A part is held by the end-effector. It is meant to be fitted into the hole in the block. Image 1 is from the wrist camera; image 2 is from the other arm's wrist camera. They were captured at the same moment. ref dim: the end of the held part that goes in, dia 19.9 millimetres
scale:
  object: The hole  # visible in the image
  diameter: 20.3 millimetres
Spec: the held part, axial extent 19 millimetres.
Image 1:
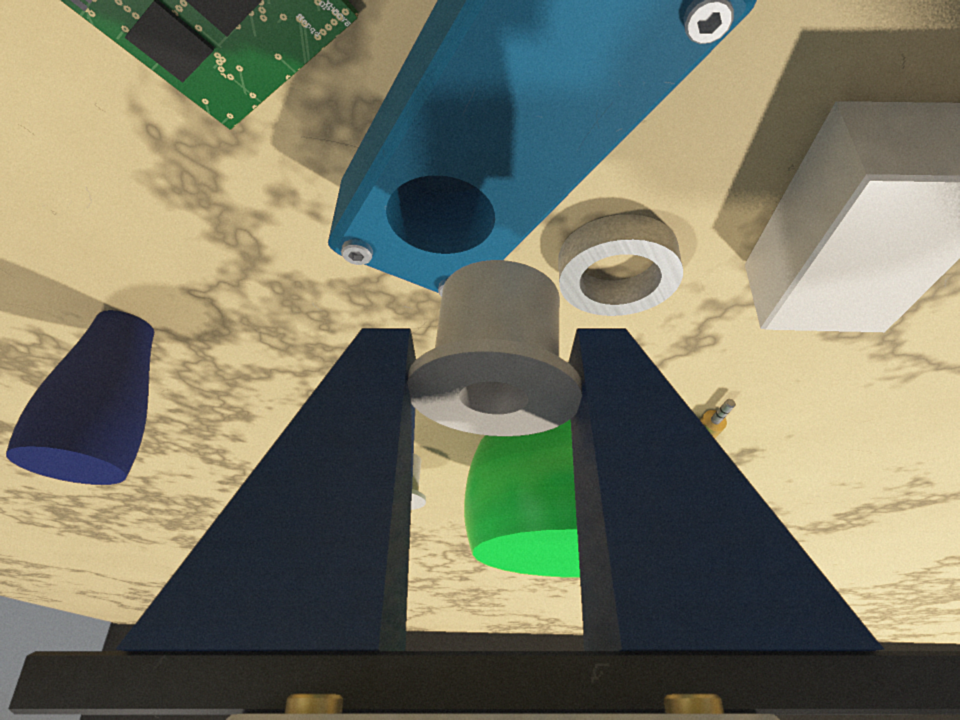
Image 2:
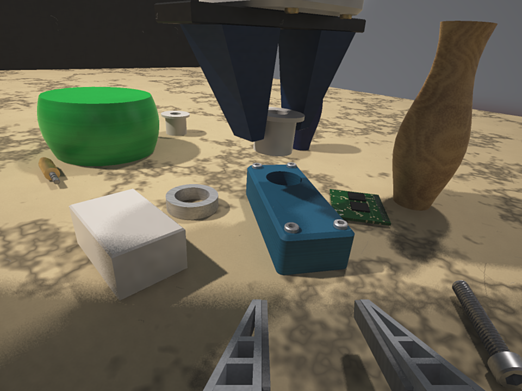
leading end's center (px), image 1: (500, 299)
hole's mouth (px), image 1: (440, 217)
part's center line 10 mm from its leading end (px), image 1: (497, 348)
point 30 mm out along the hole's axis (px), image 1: (428, 355)
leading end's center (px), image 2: (272, 150)
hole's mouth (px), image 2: (283, 178)
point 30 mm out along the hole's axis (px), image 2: (289, 124)
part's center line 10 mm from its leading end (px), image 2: (274, 130)
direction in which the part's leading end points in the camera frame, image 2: [-0.10, 0.90, 0.43]
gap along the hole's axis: 18.5 mm
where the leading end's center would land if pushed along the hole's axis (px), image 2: (269, 183)
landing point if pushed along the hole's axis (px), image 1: (502, 218)
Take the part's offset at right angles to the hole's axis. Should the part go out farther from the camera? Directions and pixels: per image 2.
Yes
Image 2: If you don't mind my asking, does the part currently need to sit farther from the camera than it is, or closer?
farther
